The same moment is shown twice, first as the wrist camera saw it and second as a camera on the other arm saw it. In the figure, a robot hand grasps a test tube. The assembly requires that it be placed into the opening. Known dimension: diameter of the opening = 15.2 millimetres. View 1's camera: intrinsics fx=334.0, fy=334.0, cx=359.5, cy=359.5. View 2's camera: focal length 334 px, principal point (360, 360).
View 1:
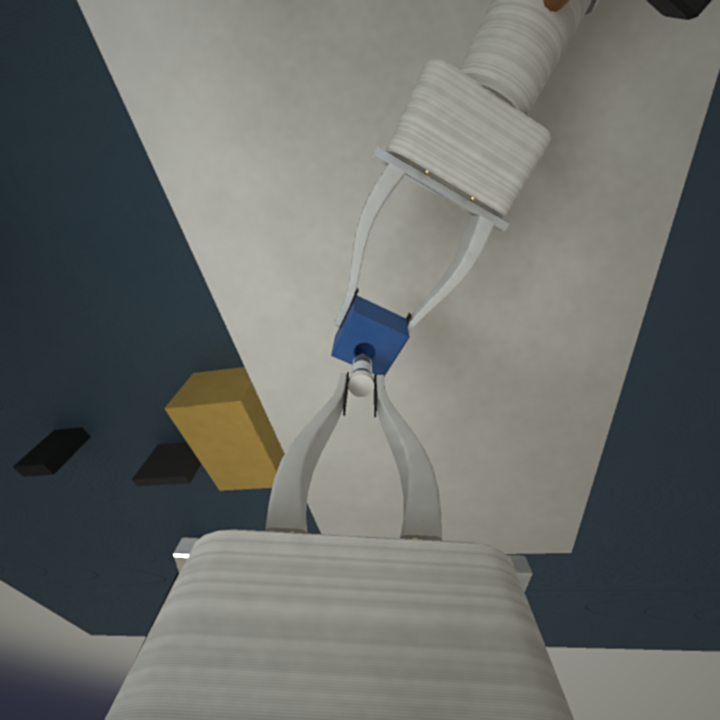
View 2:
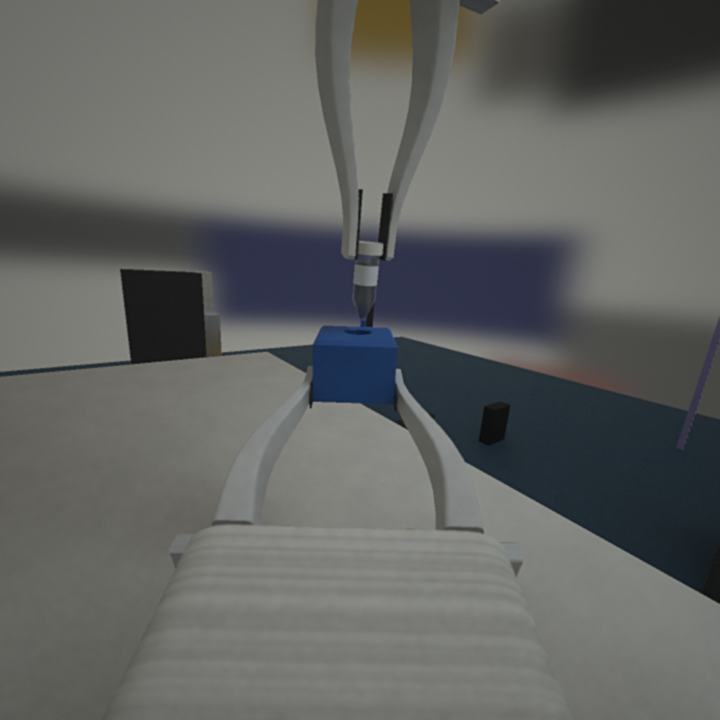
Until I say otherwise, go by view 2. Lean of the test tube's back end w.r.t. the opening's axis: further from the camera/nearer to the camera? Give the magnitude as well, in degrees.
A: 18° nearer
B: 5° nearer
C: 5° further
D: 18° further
B
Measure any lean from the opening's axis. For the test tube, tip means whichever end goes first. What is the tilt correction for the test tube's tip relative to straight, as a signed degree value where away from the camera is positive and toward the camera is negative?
-5°
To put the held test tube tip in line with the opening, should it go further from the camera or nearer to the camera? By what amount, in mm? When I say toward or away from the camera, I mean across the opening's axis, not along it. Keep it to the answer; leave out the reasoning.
0.6 mm further
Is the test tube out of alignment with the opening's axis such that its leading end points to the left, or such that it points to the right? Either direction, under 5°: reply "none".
none
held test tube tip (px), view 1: (362, 356)
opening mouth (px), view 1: (364, 352)
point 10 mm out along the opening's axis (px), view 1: (364, 359)
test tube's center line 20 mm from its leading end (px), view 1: (361, 369)
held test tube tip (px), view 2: (361, 319)
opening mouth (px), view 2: (358, 331)
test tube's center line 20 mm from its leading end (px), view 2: (365, 284)
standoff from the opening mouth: 7.3 mm
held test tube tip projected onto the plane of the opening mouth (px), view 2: (361, 331)
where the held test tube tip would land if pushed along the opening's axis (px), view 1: (362, 350)
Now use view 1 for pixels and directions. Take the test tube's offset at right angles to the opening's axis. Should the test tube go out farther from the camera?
Yes
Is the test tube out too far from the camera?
No
